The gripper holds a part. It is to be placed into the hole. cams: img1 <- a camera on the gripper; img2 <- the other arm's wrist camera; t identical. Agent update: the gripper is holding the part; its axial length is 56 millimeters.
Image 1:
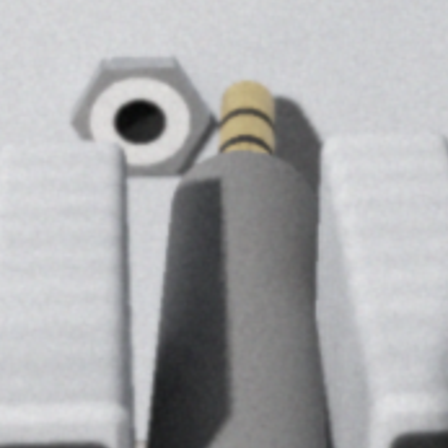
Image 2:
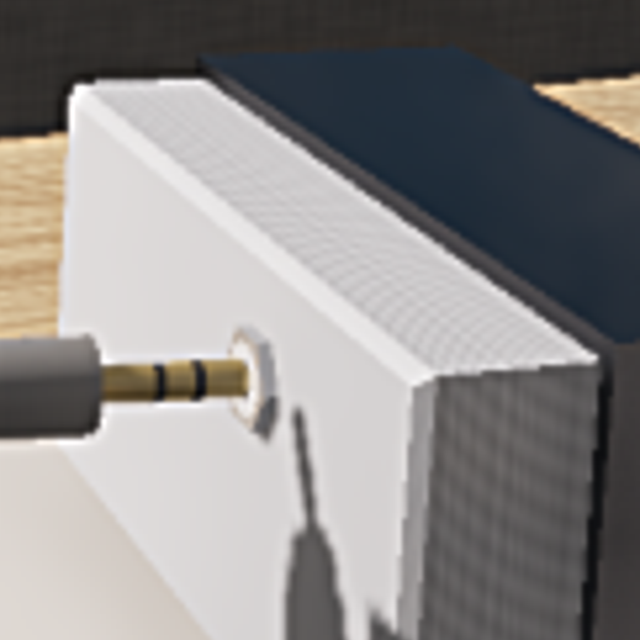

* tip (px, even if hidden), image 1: [247, 100]
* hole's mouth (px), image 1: [140, 121]
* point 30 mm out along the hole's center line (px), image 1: [141, 404]
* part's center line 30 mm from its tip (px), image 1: [237, 383]
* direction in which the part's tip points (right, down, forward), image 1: [0.05, -0.46, 0.89]
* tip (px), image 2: [246, 377]
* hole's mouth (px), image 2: [243, 379]
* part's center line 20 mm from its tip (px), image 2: [22, 388]
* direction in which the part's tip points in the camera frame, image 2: [0.95, 0.02, 0.31]
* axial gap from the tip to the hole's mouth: 2.7 mm
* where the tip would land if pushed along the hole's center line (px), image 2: [275, 375]
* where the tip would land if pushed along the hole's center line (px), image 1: [245, 80]
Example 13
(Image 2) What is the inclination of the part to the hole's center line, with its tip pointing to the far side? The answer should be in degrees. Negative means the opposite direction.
-4
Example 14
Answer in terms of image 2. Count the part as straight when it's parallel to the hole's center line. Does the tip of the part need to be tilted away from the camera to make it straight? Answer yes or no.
yes
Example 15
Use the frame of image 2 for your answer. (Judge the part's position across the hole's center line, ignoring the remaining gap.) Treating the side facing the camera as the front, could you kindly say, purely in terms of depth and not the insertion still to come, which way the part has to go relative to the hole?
Toward the back
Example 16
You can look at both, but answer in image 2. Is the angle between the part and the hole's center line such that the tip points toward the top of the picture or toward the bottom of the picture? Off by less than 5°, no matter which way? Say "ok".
ok
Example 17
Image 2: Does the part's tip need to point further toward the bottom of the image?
No
